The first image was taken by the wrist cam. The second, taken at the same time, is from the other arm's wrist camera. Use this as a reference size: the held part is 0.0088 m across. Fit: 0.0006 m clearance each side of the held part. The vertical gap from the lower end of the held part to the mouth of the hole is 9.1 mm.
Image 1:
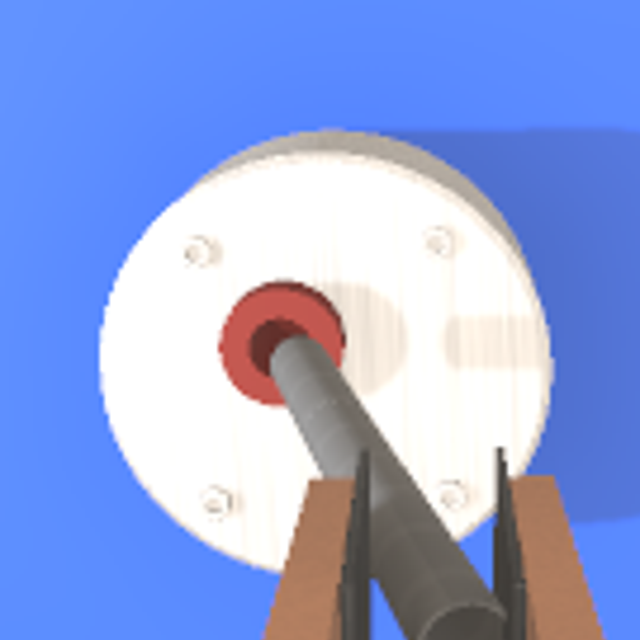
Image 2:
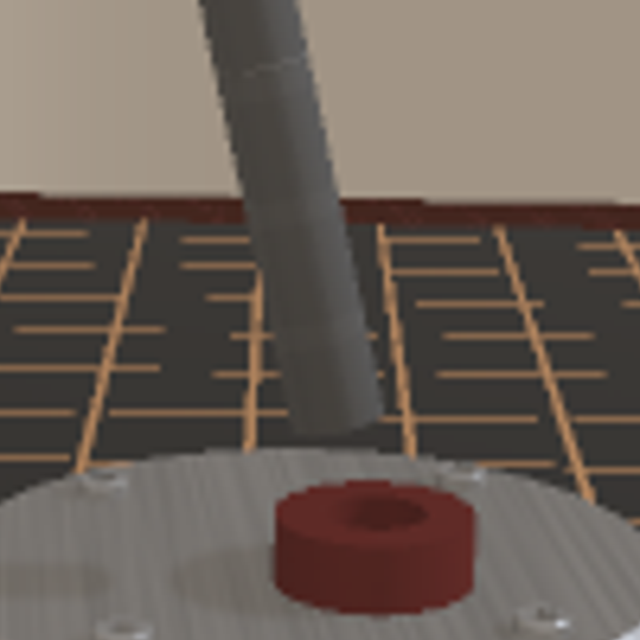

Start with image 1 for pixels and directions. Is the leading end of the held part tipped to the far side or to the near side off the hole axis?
Far side
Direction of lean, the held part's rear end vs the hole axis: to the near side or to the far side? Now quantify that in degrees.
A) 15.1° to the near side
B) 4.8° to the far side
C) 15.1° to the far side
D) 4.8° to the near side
D
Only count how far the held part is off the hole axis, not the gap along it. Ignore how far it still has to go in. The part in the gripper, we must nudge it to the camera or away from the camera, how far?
Away from the camera, 1 mm.
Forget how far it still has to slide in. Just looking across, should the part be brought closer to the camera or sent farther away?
farther away
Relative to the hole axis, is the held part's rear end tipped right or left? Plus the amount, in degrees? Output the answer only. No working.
Right, 12.0°
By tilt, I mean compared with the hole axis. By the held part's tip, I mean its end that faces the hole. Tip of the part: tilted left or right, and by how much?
Left by 12.0°
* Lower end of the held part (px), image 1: [300, 365]
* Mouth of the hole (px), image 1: [280, 349]
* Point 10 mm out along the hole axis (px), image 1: [274, 366]
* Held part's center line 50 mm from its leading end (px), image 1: [362, 471]
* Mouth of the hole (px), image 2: [375, 512]
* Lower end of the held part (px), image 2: [338, 419]
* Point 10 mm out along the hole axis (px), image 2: [377, 409]
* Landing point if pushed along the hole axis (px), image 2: [335, 512]
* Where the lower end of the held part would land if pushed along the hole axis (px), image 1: [305, 349]
